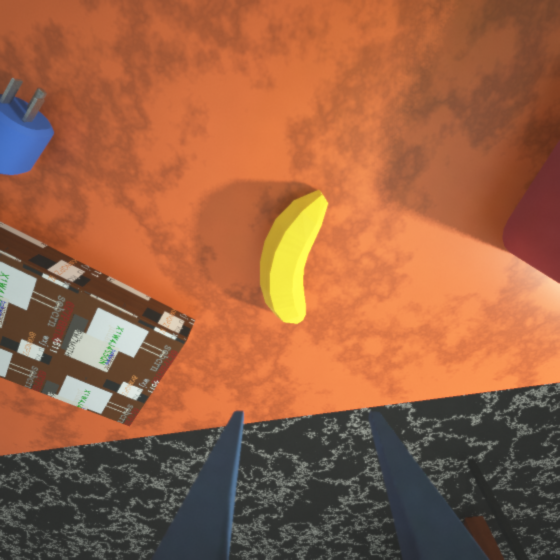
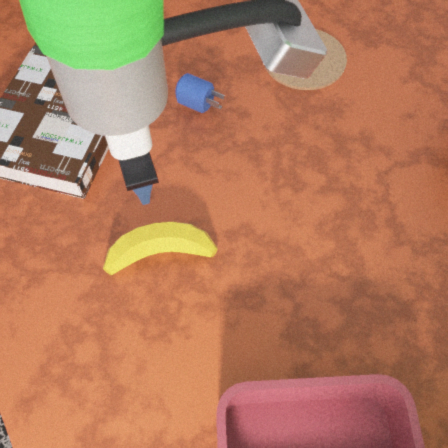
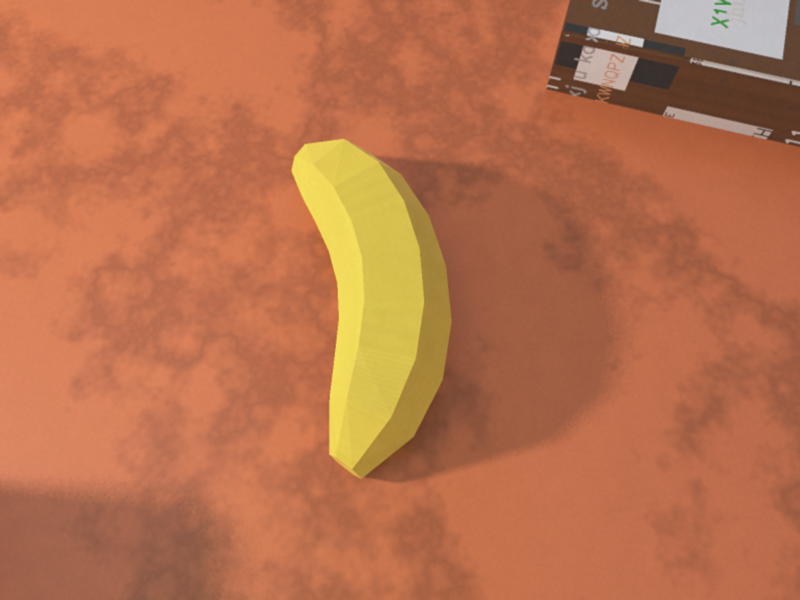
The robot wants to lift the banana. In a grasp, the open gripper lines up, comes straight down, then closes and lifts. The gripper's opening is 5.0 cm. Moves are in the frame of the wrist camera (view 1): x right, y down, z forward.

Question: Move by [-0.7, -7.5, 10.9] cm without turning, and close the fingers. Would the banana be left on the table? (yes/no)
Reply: no

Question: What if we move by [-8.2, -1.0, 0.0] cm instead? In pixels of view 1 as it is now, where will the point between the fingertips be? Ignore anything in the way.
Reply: [100, 389]

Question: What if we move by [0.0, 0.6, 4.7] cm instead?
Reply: [299, 389]

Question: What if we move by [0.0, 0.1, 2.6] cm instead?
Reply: [301, 393]

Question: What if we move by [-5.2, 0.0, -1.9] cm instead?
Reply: [155, 439]
